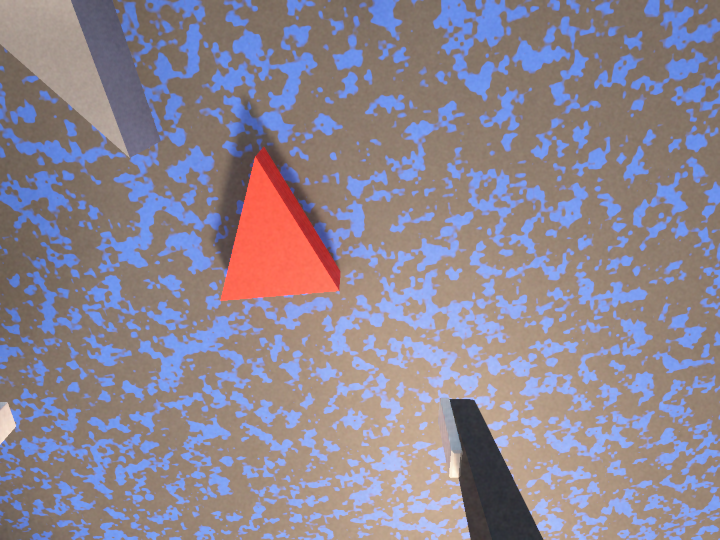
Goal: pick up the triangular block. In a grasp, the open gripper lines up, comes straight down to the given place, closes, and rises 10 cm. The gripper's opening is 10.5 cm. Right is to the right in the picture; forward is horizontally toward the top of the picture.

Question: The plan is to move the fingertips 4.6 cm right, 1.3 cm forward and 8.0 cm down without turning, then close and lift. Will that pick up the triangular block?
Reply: No.

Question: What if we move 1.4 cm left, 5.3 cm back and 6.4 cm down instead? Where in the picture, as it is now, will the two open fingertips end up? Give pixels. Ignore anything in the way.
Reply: (109, 411) and (371, 409)

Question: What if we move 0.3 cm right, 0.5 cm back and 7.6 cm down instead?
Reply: (144, 292) and (418, 289)

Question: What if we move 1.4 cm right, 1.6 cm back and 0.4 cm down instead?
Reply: (90, 449) and (483, 446)
